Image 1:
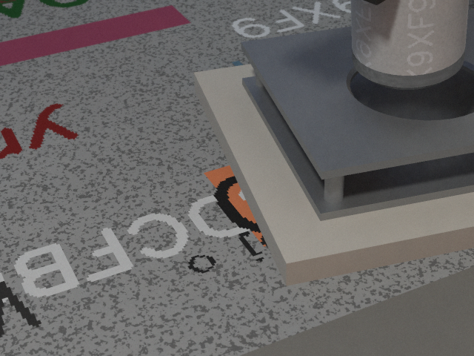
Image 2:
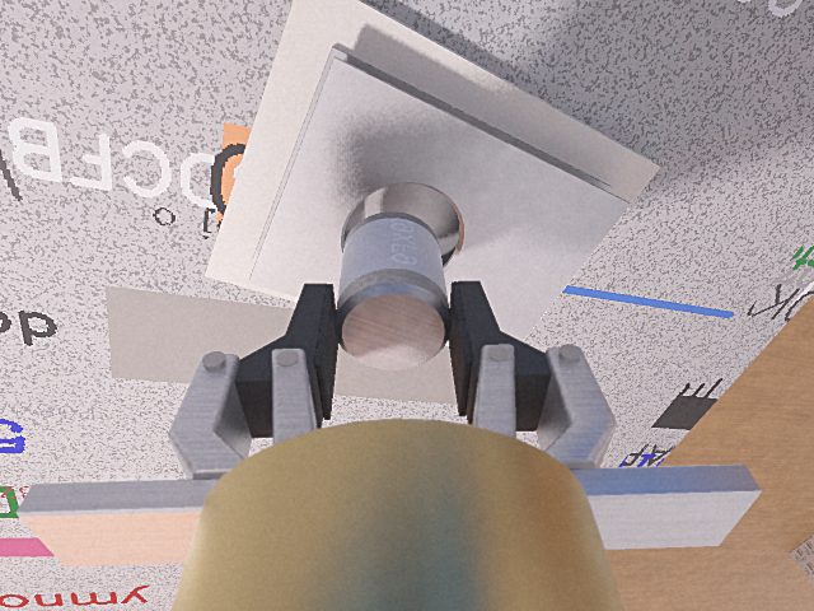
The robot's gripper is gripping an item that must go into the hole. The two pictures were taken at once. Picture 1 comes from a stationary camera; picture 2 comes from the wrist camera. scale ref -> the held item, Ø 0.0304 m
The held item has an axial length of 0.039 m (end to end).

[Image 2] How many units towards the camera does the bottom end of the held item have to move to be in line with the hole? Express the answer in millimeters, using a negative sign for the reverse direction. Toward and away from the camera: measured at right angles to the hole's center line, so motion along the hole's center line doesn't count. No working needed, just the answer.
-2.1
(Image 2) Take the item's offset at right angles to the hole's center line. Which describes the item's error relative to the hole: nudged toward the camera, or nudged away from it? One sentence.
It's nudged toward the camera.
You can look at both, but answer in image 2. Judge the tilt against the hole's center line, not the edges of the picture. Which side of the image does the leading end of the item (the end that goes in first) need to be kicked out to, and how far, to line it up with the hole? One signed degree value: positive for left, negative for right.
6.8°
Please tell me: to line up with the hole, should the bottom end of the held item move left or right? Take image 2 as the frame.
right
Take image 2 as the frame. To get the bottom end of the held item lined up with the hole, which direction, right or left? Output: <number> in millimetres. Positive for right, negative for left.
4.5
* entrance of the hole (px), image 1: (419, 83)
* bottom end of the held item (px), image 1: (407, 62)
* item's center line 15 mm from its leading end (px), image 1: (408, 15)
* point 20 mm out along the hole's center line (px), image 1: (425, 18)
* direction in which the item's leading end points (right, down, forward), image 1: [0.10, 0.76, 0.64]
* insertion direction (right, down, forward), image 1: [0.03, 0.82, 0.57]
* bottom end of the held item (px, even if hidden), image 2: (391, 251)
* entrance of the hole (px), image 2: (403, 240)
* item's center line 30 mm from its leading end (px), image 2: (393, 311)
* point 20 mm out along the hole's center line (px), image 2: (413, 274)
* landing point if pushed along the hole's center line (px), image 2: (388, 238)
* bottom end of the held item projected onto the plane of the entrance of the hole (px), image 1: (405, 87)
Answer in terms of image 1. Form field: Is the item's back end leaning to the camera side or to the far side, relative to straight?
The back end leans 6.0° to the camera side.
